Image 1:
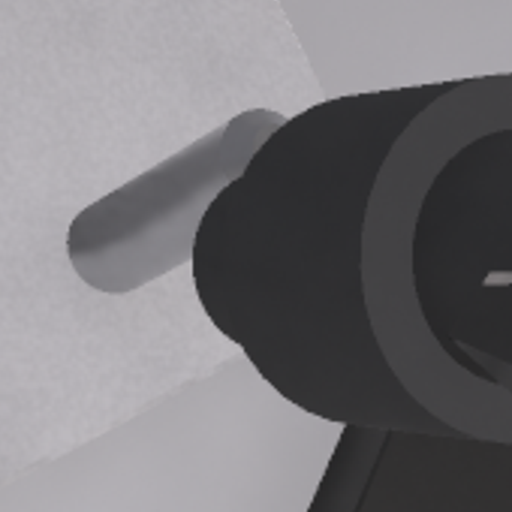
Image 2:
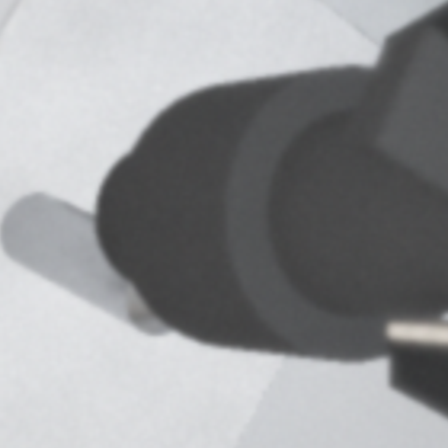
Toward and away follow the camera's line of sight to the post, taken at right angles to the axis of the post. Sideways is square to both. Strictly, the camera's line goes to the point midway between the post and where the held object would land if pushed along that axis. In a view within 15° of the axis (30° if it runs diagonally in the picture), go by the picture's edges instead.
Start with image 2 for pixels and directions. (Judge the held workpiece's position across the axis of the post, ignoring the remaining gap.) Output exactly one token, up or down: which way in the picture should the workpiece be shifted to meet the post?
down

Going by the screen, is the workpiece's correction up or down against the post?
The correction is down on the screen.

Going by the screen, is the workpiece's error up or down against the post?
The error is up on the screen.

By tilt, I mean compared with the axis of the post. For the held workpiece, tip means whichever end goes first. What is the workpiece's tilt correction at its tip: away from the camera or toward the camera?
The tip needs 11° toward the camera.

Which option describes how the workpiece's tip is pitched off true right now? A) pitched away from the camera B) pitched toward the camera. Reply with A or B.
A

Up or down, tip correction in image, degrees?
Up 10°

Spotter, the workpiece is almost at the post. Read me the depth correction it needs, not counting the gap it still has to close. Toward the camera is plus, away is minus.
-7.7 mm

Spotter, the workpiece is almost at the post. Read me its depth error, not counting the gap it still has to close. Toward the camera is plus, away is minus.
+7.7 mm
